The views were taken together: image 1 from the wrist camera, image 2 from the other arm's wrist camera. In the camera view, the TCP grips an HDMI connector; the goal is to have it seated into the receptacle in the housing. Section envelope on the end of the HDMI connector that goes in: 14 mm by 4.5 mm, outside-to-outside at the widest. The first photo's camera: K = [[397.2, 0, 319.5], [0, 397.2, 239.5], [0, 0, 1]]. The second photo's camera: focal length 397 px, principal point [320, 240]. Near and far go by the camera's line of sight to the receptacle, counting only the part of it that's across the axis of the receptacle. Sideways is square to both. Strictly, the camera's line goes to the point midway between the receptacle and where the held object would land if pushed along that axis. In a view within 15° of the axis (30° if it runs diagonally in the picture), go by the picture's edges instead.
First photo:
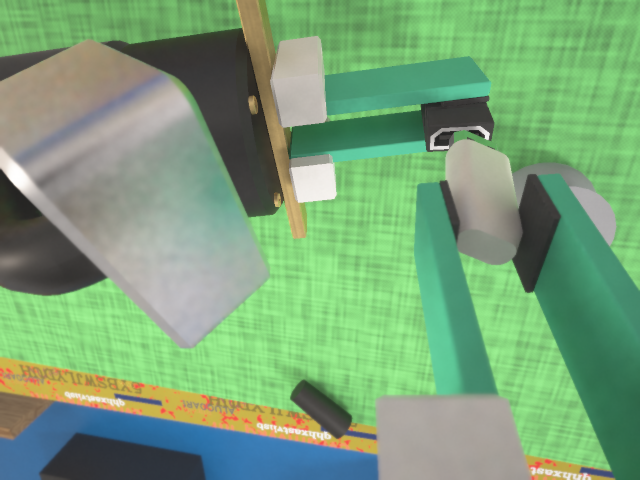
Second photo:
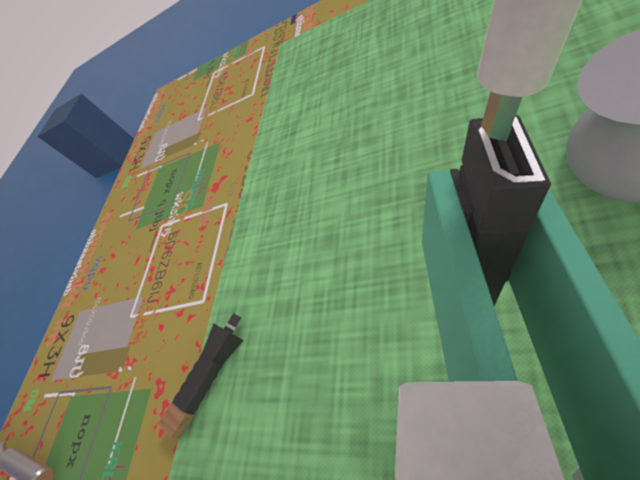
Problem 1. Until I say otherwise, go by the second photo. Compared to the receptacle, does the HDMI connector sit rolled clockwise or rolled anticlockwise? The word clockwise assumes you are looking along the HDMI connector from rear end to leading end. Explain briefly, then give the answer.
Across its leading end, its midline runs from [488, 107] to [516, 113]
Matched to the receptacle, that would run from [487, 111] to [516, 109]
So it's rolled about 25° clockwise
=> Clockwise
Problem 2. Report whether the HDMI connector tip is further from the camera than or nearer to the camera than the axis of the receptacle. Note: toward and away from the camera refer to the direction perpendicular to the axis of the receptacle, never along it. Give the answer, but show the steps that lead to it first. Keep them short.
The second photo: leading end at [501, 110], receptacle at [507, 147]
The first photo: leading end at [475, 142], receptacle at [459, 138]
Let g be the gap along the axis, d the offset away from the second photo's camera, and s the offset to the right in the second photo
s ≈ -2.5 mm
In the second photo it looks 5.7 mm out along the axis: 0.79 g + 0.62 d + 0.01 s = 5.7
In the first photo it looks 3.8 mm across the axis (right is positive): 0.75 d - 0.66 s = 3.8
Solving: g = 5.0 mm, d = 2.9 mm
=> Further
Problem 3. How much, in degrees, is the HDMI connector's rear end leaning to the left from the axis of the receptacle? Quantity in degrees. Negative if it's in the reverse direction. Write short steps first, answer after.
Leading end at [501, 110]
10 mm back along its center line: [519, 55]
If it were straight, that would be at [518, 51]
The difference has a component of 2.6 px to the right
At about 7.34 px/mm, that's 2.6 / 7.34 = 0.4 mm
Its rear end leans asin(0.4 / 10) = 2° that way, so its leading end points to the left
=> -2
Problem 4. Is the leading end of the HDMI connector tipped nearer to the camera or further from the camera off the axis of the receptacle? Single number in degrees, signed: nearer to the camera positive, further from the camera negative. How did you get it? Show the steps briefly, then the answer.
Leading end at [501, 110]
10 mm back along its center line: [519, 55]
If it were straight, that would be at [518, 51]
The difference has a component of 3.7 px nearer to the camera
At about 3.6 px/mm, that's 3.7 / 3.6 = 1.0 mm
Its rear end leans asin(1.0 / 10) = 6° that way, so its leading end points further from the camera
=> -6
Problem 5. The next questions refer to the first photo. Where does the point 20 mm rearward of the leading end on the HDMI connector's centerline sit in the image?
[479, 183]
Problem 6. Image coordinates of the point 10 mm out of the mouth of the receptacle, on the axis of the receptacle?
[464, 156]
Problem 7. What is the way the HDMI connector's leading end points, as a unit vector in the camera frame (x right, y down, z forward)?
[0.23, -0.68, 0.69]
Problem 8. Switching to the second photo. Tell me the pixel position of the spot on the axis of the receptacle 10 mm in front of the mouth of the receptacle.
[523, 95]
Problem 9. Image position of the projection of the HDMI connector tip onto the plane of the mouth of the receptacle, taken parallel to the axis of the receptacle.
[495, 135]
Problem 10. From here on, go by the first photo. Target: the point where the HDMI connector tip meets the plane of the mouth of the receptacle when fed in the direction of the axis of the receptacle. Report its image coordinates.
[472, 133]
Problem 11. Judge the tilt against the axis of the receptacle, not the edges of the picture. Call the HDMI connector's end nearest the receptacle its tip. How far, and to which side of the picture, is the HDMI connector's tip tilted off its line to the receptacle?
6° to the right
